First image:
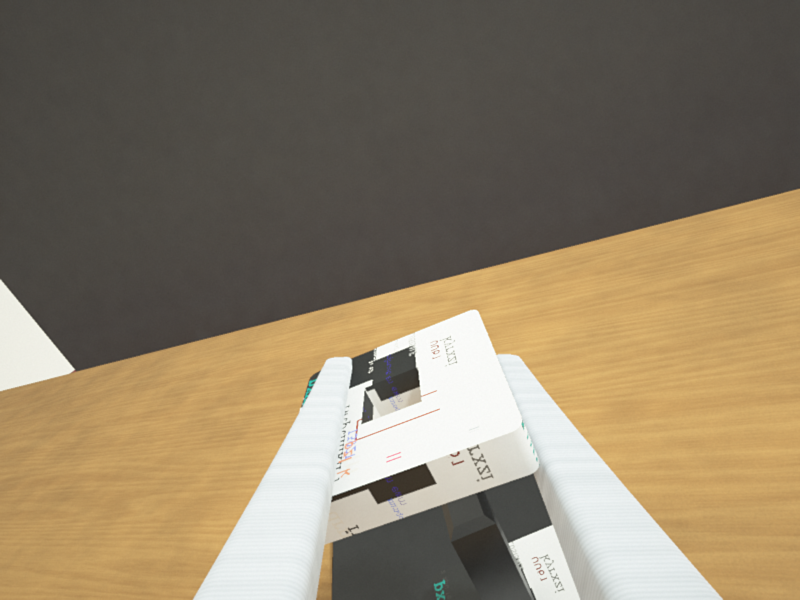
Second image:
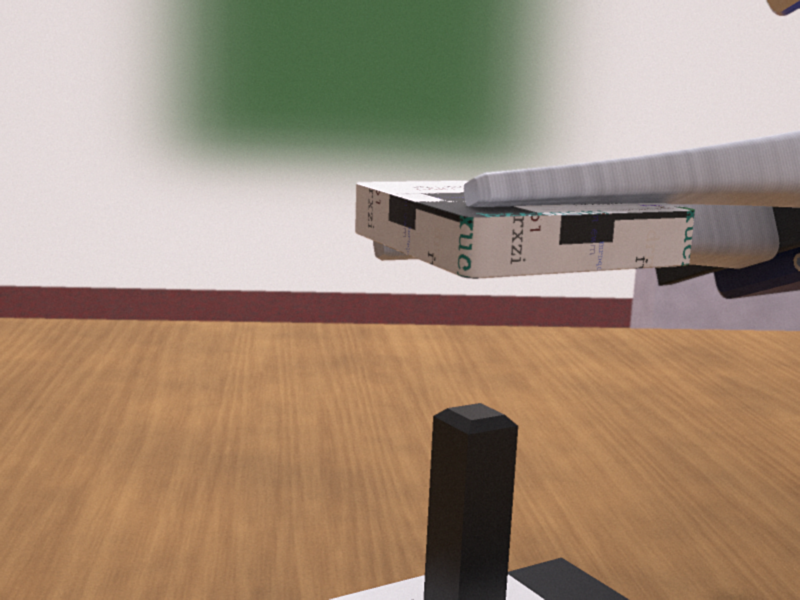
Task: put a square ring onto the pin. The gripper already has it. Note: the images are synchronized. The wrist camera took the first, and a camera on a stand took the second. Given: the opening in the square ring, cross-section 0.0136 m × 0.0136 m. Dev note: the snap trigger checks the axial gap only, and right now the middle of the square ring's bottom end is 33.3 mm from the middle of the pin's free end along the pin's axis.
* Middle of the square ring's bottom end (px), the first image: [409, 428]
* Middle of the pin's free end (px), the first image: [464, 508]
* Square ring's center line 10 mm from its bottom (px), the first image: [391, 394]
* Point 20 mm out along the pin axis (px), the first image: [437, 453]
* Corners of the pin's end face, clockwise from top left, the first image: [446, 502], [475, 490], [483, 514], [453, 527]
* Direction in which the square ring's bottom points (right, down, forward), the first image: [0.40, 0.84, 0.36]
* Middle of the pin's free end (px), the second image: [475, 411]
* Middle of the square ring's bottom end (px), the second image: [513, 247]
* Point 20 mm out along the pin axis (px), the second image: [482, 314]
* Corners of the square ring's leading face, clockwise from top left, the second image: [351, 232], [547, 224], [694, 265], [466, 279]
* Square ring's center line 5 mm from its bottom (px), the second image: [515, 222]
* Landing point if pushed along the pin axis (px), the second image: [502, 411]
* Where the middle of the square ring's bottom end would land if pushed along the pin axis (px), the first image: [460, 526]
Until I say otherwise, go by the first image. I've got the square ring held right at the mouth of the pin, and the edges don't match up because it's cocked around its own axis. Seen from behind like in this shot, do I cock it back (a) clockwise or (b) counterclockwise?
b
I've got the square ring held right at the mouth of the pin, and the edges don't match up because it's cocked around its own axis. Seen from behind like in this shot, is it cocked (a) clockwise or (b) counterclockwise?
a
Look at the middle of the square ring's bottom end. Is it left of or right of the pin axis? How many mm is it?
Left, 3.2 mm
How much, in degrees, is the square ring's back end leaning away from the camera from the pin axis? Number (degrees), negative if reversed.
1
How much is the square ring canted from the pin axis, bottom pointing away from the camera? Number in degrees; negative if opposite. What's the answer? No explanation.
-1
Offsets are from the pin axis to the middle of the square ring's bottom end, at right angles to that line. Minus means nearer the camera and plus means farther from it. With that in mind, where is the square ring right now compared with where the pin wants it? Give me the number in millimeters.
-4.3 mm
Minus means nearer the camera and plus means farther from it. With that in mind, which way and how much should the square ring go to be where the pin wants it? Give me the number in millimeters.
+4.3 mm
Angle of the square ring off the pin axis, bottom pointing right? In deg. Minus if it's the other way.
1
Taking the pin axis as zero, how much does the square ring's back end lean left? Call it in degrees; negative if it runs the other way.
1
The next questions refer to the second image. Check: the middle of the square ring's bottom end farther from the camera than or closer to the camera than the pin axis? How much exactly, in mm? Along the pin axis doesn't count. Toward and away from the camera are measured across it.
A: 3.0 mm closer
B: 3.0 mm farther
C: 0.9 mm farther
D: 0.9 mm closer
C
